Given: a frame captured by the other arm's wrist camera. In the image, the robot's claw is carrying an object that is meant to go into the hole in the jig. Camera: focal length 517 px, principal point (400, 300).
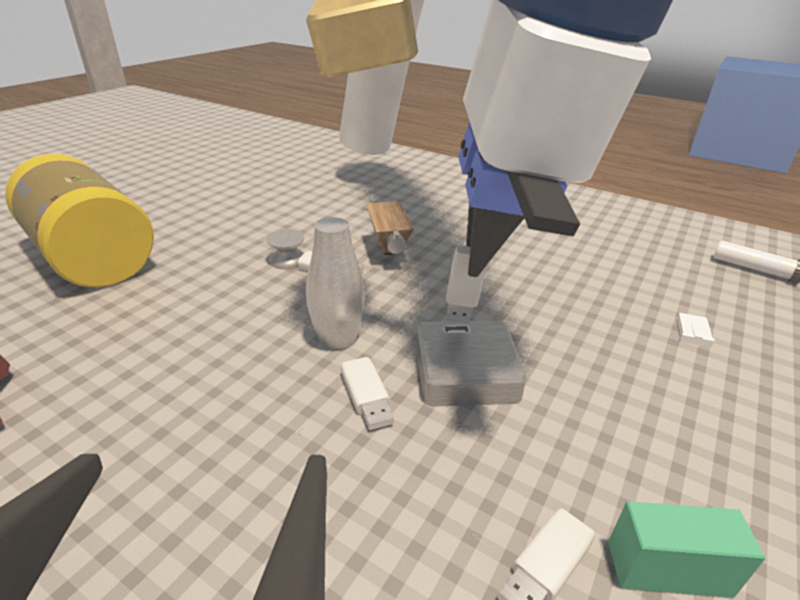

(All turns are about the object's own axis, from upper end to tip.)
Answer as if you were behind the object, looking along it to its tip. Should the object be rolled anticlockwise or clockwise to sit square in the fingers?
Anticlockwise
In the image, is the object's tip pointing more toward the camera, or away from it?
Away
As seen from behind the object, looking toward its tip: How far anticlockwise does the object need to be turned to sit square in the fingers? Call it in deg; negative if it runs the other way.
6
